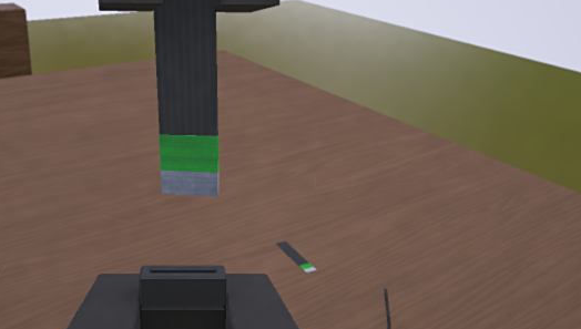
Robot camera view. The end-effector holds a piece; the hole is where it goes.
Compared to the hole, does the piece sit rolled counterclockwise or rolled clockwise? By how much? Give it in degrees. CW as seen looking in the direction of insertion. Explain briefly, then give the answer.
Across its tip, its midline runs from [162, 192] to [218, 195]
Matched to the hole, that would run from [160, 195] to [219, 192]
So it's rolled about 21° clockwise
Answer: 21 deg clockwise
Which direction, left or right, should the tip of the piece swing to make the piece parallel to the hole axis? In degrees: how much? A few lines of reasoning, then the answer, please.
Tip at [190, 194]
30 mm back along its center line: [184, 4]
If it were straight, that would be at [191, 4]
The difference has a component of 7.0 px left
At about 6.53 px/mm, that's 7.0 / 6.53 = 1.1 mm
Its back end leans asin(1.1 / 30) = 2° that way, so its tip points right
Answer: 2 deg left
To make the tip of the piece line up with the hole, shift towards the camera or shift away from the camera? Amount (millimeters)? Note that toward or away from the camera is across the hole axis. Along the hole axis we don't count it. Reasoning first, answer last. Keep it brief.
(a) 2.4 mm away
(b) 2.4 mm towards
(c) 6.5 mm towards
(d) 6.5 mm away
Tip at [190, 194], hole at [182, 270]
Gap along the axis ≈ 11.2 mm
Pushed straight in, it lands at [190, 256]
Its miss has a component of 14.2 px away from the camera
Scale that way ≈ 2.17 px/mm
Offset = 14.2 / 2.17 = 6.5 mm
Answer: c
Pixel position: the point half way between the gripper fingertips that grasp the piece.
[183, 8]
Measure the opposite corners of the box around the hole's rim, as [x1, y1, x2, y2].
[150, 268, 215, 272]
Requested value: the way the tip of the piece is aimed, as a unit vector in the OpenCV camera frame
[0.04, 0.95, 0.30]
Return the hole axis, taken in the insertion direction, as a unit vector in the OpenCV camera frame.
[0.00, 0.95, 0.30]
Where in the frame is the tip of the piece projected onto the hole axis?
[182, 204]
